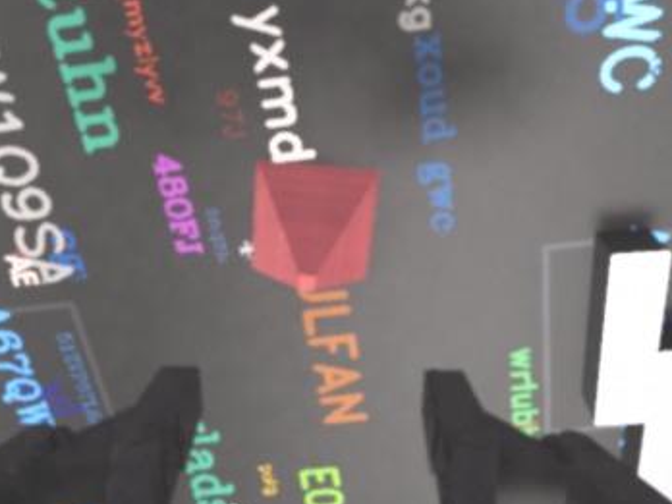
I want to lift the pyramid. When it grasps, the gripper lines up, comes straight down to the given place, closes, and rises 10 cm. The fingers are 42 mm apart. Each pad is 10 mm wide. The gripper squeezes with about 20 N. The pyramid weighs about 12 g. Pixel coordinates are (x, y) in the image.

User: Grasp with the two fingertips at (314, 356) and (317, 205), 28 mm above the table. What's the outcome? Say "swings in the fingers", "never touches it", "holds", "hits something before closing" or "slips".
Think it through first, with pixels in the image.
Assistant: Way in: clear.
The fingers overlap it by 6 mm from their tips.
Width at the pads: 8 mm
Once gripped, the pads press on it about 25° from head-on.
Weight: about 12 g
Center of mass: (311, 236), 1 mm horizontally from the middle of where it's gripped
The pads can hold that.
Answer: holds
